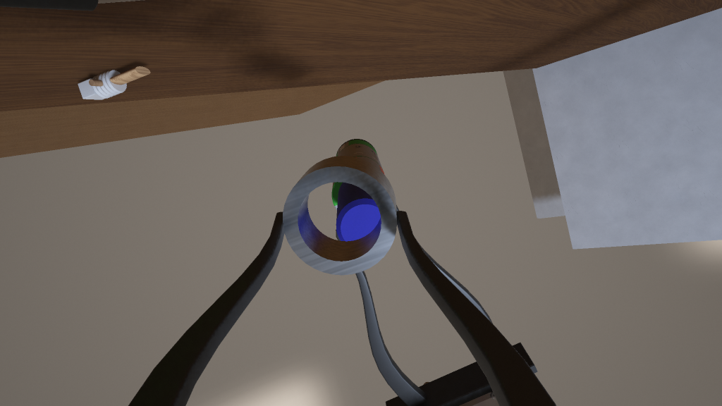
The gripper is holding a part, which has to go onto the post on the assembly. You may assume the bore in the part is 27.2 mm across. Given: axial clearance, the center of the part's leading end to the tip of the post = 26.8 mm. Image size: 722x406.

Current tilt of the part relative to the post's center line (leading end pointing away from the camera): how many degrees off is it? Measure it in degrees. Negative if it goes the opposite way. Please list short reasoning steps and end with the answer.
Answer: Leading end at [344, 206]
10 mm back along its center line: [341, 214]
If it were straight, that would be at [344, 214]
The difference has a component of 0.0 px farther from the camera
At about 2.8 px/mm, that's 0.0 / 2.8 = 0.0 mm
Its tail end leans asin(0.0 / 10) = 0° that way
=> 0
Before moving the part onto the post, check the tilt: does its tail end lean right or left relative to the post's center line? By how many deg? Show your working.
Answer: Leading end at [344, 206]
10 mm back along its center line: [341, 214]
If it were straight, that would be at [344, 214]
The difference has a component of 2.8 px left
At about 2.94 px/mm, that's 2.8 / 2.94 = 1.0 mm
Its tail end leans asin(1.0 / 10) = 6° that way, so its leading end points right
=> 6° left
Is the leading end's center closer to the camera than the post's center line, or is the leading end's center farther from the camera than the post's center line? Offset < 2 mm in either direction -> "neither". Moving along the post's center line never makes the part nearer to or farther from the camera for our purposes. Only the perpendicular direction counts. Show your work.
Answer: Leading end at [344, 206], post at [365, 227]
Gap along the axis ≈ 26.8 mm
Pushed straight on, it lands at [345, 188]
Its miss has a component of 41.0 px closer to the camera
Scale that way ≈ 2.24 px/mm
Offset = 41.0 / 2.24 = 18.3 mm
=> closer
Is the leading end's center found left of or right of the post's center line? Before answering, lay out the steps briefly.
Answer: Leading end at [344, 206], post at [365, 227]
Gap along the axis ≈ 26.8 mm
Pushed straight on, it lands at [345, 188]
Its miss has a component of 17.4 px left
Scale that way ≈ 2.35 px/mm
Offset = 17.4 / 2.35 = 7.4 mm
=> left
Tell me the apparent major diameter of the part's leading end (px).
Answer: 103
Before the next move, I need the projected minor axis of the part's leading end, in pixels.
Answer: 97
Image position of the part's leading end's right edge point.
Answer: [396, 204]
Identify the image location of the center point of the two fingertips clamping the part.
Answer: [341, 215]
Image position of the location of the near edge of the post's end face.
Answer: [363, 204]
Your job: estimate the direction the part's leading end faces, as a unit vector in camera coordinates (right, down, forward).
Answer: [0.06, -0.29, 0.96]
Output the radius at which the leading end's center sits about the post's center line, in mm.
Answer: 19.7
